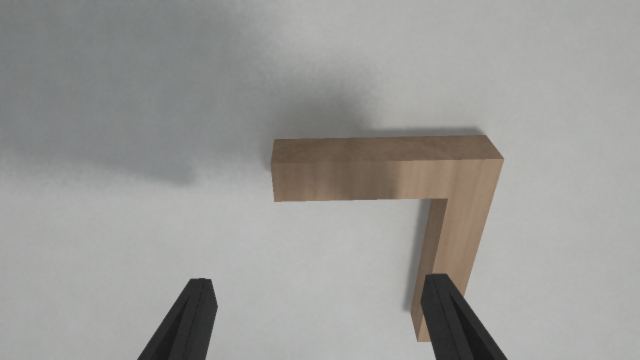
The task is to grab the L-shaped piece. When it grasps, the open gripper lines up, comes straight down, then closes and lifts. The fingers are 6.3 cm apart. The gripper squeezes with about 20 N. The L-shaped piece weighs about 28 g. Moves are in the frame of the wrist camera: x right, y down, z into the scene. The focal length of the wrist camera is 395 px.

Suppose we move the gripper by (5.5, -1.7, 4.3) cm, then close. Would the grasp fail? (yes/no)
no
